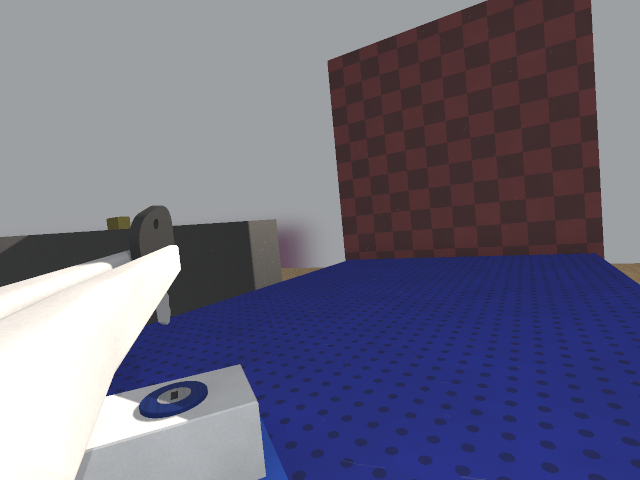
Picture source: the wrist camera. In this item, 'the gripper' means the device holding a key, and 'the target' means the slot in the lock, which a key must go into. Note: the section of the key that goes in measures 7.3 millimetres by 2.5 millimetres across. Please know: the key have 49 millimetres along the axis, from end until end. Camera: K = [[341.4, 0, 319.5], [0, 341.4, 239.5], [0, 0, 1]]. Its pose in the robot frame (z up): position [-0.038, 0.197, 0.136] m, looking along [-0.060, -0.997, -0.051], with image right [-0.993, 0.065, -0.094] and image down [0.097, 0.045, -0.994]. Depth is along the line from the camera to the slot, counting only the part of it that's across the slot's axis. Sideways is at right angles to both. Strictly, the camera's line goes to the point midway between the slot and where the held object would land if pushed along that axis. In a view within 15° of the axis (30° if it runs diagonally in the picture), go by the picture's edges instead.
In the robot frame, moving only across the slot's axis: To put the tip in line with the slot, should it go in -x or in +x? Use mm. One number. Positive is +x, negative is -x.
-0.2
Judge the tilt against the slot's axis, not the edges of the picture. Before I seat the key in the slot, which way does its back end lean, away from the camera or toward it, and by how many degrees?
Toward the camera, by 20.3 degrees.
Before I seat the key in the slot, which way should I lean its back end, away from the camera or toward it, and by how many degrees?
Away from the camera, by 20.3 degrees.
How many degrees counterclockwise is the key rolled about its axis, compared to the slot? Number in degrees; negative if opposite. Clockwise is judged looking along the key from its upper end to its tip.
-22.3
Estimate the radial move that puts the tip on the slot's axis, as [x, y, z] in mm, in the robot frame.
[-0.2, 0.7, 0.0]
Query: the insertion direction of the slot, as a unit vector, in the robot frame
[0.00, 0.00, -1.00]
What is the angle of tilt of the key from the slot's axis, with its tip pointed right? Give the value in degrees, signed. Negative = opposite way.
1.2
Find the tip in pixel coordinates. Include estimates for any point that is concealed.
(165, 322)
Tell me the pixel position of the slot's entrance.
(174, 395)
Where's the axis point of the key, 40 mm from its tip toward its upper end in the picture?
(152, 233)
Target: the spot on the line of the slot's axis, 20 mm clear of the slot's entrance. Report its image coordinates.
(168, 348)
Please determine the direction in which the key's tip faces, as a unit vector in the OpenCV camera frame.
[-0.04, 0.93, 0.37]
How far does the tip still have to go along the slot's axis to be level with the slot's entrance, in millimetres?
30.9 mm
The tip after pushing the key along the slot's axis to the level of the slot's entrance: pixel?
(174, 394)
